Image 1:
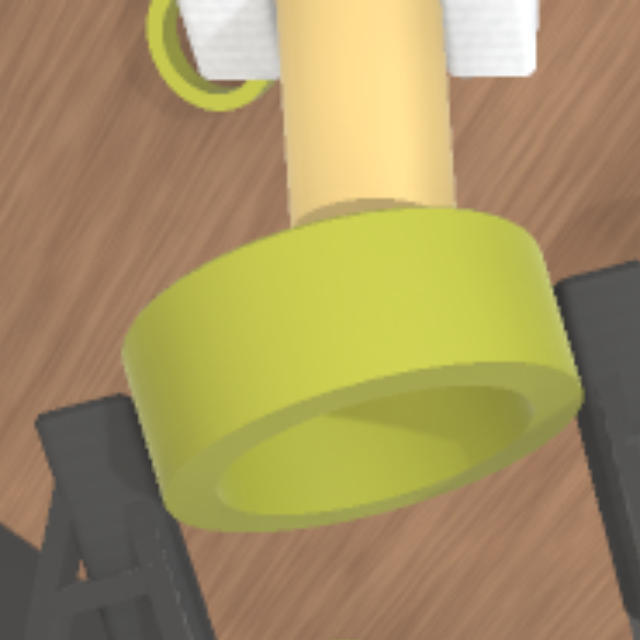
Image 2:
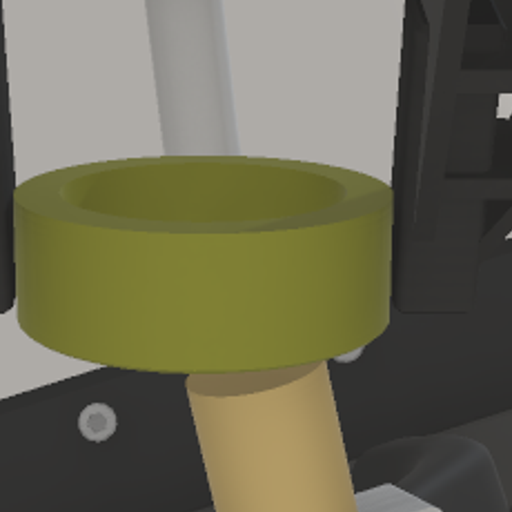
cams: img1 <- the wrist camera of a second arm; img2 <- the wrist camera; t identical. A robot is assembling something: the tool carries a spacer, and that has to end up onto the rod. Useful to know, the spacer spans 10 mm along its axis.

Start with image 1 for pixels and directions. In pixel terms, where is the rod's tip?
[375, 235]

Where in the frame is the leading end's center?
[335, 313]

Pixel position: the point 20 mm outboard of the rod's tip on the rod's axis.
[394, 522]

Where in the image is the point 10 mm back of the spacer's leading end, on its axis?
[377, 452]

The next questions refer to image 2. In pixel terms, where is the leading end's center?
[203, 314]

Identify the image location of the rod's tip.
[254, 368]

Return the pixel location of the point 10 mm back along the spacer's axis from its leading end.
[203, 192]

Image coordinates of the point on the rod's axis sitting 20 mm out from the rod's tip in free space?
[200, 129]

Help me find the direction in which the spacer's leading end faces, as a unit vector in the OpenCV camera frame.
[0.00, 0.97, 0.23]

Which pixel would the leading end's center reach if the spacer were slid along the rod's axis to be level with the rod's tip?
[217, 376]

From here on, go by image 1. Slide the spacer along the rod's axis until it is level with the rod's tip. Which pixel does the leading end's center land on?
[330, 236]

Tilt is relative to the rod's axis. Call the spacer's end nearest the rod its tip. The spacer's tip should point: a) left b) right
b

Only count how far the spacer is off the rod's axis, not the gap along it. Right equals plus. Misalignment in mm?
-3 mm
